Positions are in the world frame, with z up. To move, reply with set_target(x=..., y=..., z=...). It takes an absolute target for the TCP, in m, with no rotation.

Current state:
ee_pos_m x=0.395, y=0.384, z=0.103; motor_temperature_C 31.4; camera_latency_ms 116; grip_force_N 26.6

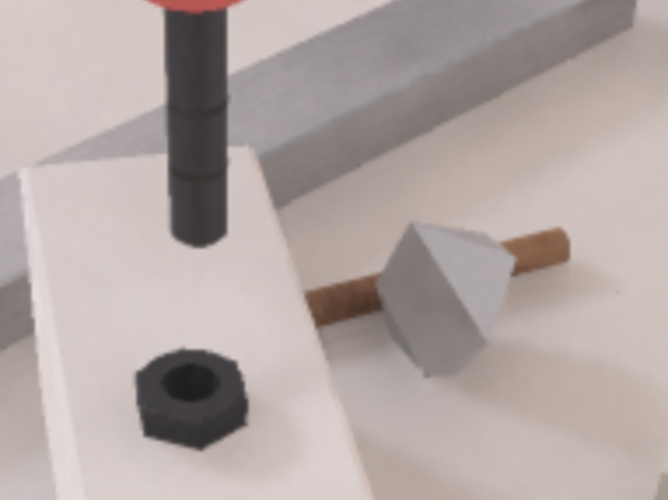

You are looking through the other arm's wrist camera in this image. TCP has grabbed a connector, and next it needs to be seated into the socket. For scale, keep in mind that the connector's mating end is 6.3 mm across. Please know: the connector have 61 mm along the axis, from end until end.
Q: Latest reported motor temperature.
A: 31.4 C
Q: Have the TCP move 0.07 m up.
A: set_target(x=0.395, y=0.384, z=0.173)
